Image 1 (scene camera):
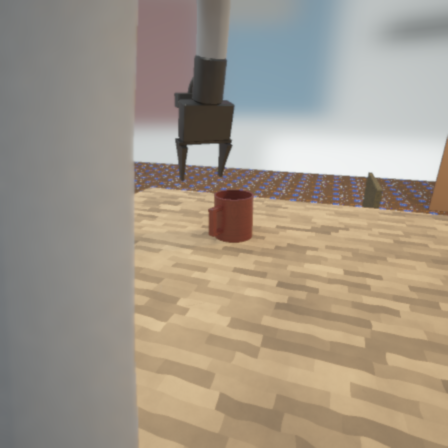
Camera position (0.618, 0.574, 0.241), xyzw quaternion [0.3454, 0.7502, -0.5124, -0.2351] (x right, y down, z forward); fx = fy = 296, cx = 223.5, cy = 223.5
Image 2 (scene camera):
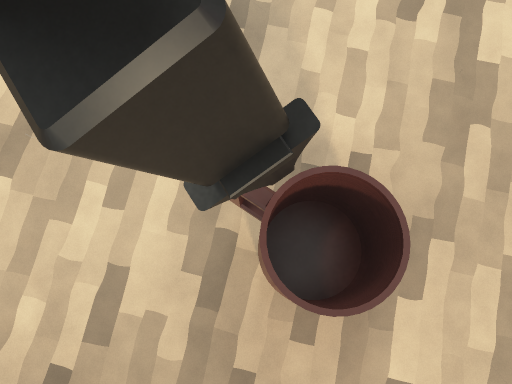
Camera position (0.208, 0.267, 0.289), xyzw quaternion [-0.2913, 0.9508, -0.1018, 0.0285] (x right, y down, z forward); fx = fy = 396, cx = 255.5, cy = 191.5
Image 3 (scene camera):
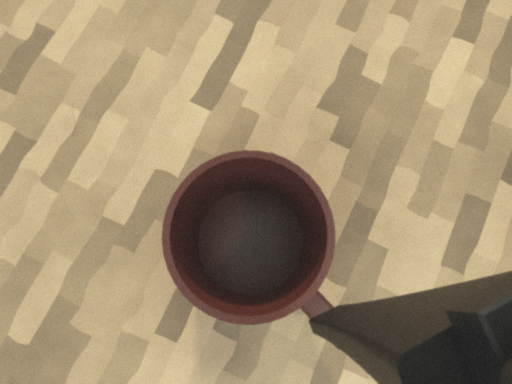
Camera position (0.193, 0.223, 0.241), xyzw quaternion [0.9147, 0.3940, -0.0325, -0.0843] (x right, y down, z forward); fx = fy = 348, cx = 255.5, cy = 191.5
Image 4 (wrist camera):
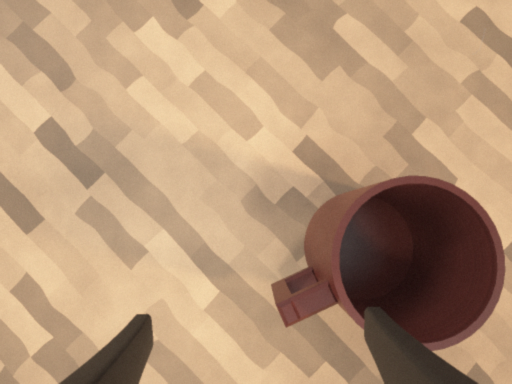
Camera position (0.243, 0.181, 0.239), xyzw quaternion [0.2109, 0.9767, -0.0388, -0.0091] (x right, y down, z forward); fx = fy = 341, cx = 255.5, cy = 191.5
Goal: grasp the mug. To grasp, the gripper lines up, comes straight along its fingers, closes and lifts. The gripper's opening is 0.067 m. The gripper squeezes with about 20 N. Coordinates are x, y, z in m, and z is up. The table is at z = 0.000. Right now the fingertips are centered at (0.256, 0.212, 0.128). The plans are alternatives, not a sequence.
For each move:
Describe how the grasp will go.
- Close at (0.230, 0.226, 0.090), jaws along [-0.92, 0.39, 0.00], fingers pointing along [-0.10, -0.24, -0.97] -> The fingers miss it, and close on air.
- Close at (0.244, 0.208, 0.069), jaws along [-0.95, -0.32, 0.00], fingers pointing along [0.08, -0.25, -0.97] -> A finger hits the mug on the way in.
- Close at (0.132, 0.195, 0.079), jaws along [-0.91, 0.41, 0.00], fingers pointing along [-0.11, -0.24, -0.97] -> The fingers miss it, and close on air.
